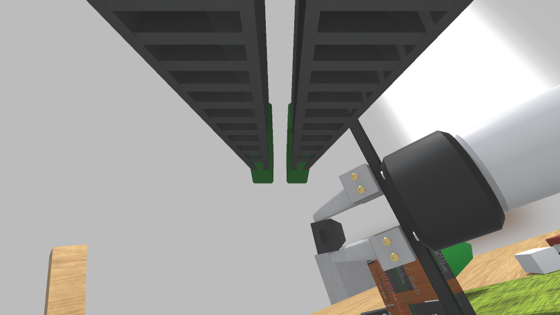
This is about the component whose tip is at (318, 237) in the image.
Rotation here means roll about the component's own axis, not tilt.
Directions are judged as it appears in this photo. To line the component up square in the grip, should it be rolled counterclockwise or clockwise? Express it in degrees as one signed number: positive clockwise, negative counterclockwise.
-9
